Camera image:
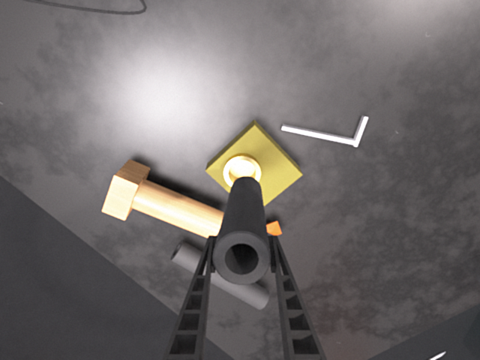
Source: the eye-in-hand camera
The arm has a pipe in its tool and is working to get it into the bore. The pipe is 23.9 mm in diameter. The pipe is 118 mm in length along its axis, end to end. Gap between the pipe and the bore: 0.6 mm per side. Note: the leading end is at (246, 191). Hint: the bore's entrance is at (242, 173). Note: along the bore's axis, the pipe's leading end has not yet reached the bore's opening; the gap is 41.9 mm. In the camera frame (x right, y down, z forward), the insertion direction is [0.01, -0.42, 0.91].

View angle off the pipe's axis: 14 deg
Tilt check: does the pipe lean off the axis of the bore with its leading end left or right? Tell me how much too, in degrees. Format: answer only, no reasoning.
Right, 1 deg
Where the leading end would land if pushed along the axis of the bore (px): (245, 169)
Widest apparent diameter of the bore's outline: 28 px
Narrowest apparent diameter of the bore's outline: 26 px
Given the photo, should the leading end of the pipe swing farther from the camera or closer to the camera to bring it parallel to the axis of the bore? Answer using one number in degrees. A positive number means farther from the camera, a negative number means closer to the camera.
-13
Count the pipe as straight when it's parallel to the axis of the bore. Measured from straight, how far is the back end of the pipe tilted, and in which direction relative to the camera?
13°, toward the camera
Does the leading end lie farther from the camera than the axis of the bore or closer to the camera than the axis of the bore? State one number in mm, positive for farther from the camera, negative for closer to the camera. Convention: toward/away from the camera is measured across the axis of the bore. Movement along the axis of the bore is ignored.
-3.7
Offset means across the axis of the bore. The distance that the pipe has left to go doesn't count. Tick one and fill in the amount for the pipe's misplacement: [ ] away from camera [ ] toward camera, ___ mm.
Toward camera, 3.7 mm
